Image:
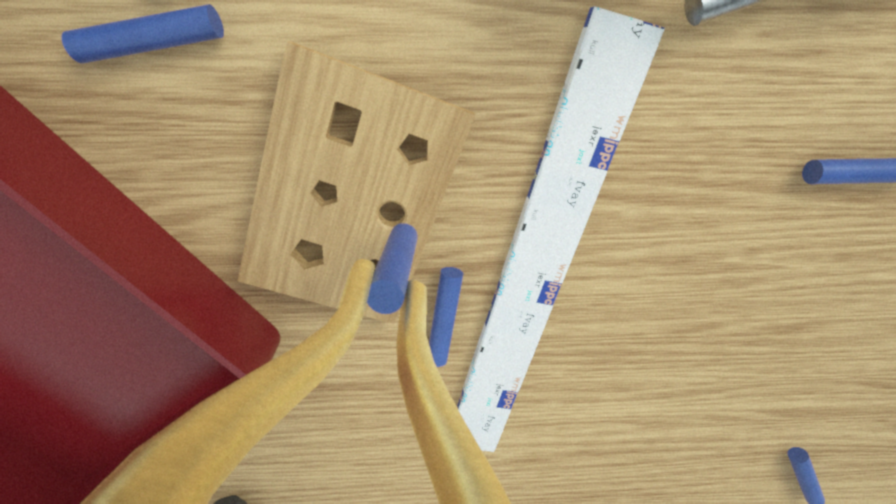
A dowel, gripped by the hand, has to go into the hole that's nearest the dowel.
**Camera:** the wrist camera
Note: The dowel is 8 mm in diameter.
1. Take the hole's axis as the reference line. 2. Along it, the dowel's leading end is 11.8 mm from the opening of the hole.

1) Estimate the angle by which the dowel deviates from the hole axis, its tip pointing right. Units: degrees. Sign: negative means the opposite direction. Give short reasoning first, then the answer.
Tip at (403, 236)
30 mm back along its center line: (389, 281)
If it were straight, that would be at (399, 289)
The difference has a component of 10.6 px left
At about 4.47 px/mm, that's 10.6 / 4.47 = 2.4 mm
Its tail end leans asin(2.4 / 30) = 5° that way, so its tip points right
Answer: 5

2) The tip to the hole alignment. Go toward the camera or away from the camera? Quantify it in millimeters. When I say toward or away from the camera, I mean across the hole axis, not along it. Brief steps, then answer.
Tip at (403, 236), hole at (391, 215)
Gap along the axis ≈ 11.8 mm
Pushed straight in, it lands at (405, 221)
Its miss has a component of 4.0 px away from the camera
Scale that way ≈ 3.01 px/mm
Offset = 4.0 / 3.01 = 1.3 mm
Answer: 1.3 mm toward

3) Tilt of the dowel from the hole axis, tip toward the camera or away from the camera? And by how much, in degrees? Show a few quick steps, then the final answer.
If it were straight, the dowel would be seen about 24° from end-on
It's seen about 20° from end-on
Its tail end leans 24 - 20 = 4° toward the camera, so its tip points away from the camera
Answer: 4° away
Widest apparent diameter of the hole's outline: 27 px
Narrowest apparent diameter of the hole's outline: 25 px
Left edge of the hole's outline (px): (378, 213)
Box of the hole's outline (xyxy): [378, 202, 404, 227]
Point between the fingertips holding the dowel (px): (388, 278)
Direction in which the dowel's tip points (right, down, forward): [0.01, -0.37, 0.93]
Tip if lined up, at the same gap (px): (389, 230)
